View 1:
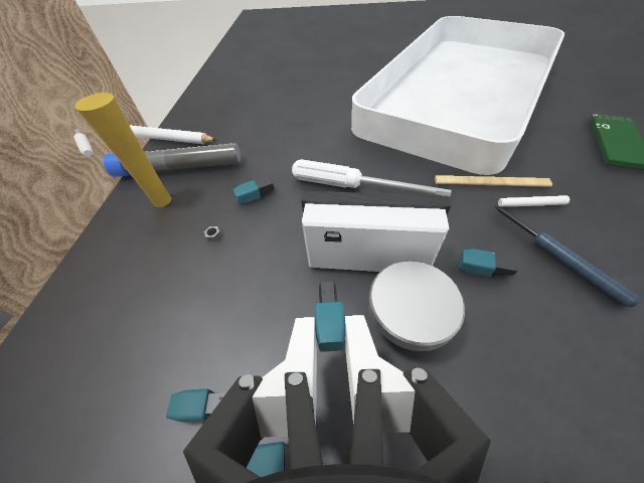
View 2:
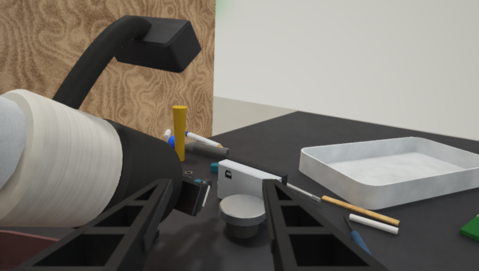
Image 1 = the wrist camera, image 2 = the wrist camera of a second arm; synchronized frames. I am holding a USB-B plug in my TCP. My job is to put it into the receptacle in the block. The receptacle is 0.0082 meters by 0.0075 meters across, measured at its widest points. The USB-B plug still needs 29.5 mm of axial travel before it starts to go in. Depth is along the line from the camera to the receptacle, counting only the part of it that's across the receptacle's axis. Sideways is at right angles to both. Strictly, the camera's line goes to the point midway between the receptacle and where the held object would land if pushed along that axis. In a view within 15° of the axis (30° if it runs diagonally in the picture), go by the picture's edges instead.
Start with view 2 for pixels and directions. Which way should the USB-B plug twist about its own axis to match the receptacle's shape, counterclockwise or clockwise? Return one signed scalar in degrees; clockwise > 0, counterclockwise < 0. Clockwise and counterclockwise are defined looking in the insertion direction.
0
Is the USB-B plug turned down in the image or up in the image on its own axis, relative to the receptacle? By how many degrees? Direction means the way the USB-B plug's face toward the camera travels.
0 degrees
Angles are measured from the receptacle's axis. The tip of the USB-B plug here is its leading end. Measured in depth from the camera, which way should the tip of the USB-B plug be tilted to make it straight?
Toward the camera
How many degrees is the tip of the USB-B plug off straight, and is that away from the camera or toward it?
11°, away from the camera
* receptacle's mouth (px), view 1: [332, 236]
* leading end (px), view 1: [327, 286]
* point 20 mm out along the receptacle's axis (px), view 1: [329, 268]
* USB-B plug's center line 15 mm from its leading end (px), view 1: [329, 314]
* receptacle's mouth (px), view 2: [228, 174]
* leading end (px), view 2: [208, 182]
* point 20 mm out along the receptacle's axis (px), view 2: [215, 179]
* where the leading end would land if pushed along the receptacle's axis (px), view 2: [228, 174]
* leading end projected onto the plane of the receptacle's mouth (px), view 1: [332, 236]
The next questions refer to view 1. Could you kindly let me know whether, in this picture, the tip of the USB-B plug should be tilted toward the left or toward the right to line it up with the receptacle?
The tip should be tilted toward the right.
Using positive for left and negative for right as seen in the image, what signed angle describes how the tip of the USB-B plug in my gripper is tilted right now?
9°
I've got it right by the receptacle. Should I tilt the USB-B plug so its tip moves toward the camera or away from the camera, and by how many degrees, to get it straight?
Tip toward the camera, 8°
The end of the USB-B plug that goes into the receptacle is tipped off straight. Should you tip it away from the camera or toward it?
toward
